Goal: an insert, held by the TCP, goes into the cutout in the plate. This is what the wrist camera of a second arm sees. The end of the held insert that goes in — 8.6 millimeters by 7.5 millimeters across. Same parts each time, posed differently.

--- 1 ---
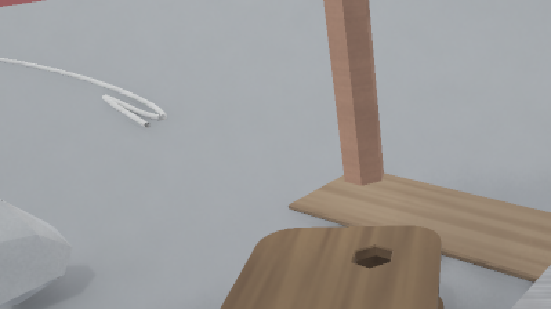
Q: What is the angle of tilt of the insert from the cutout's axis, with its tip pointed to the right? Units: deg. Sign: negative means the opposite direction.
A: 0.0
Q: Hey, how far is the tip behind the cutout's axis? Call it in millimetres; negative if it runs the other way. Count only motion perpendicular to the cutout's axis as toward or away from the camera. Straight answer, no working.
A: 0

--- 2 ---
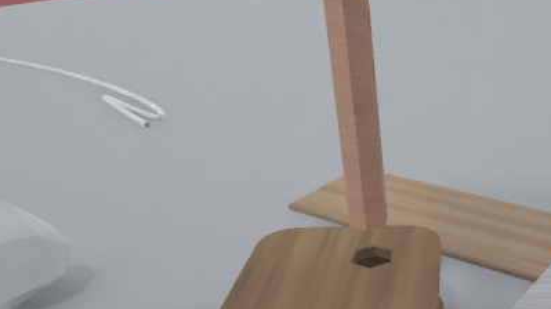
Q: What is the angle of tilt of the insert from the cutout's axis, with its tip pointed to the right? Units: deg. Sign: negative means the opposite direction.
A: 0.0
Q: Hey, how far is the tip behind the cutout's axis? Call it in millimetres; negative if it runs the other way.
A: 0

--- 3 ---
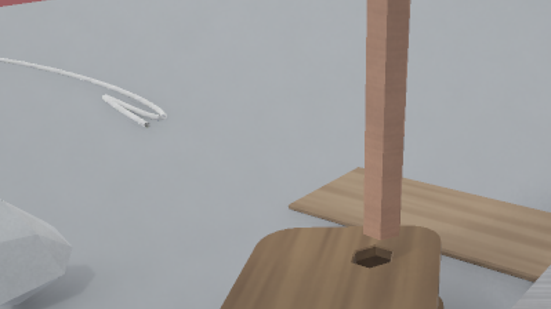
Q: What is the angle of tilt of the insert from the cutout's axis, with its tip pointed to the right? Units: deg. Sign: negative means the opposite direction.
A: -6.0
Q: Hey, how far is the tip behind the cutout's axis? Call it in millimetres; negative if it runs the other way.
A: 0

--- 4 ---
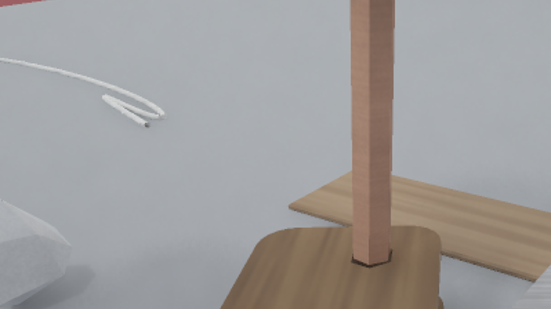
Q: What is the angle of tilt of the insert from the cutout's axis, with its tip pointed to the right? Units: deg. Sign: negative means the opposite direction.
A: -5.1
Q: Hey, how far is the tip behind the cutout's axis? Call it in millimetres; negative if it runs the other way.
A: 0

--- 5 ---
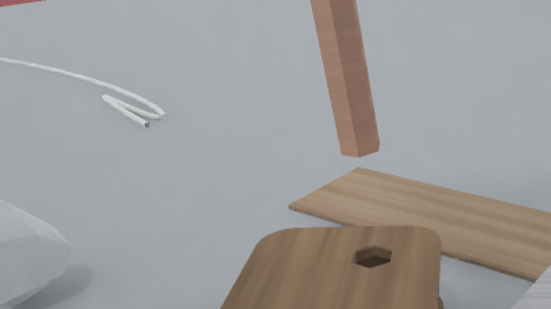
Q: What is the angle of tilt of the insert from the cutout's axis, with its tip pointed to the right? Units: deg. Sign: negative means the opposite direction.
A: +4.3
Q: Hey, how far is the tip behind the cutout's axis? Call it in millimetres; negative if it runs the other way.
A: +2

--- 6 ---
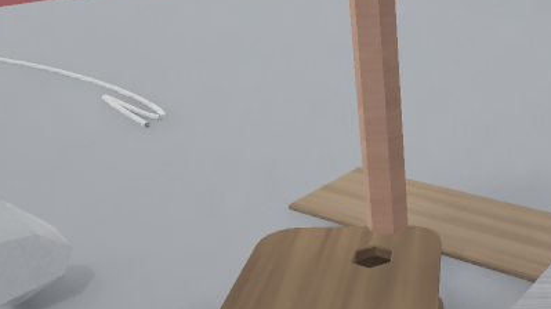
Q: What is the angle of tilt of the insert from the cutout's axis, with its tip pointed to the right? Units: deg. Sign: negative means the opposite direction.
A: -1.1
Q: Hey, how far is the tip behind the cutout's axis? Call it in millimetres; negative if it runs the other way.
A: -5

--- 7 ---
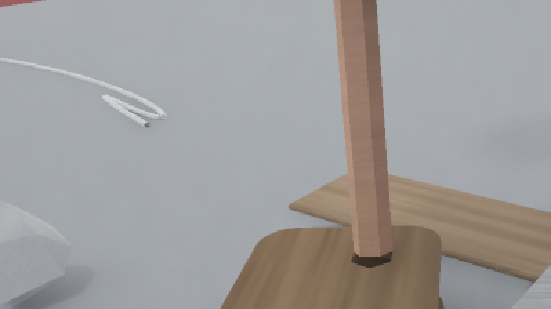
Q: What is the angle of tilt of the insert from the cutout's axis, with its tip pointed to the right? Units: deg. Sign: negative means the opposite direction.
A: -1.5
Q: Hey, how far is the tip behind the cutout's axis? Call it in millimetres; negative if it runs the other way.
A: 0
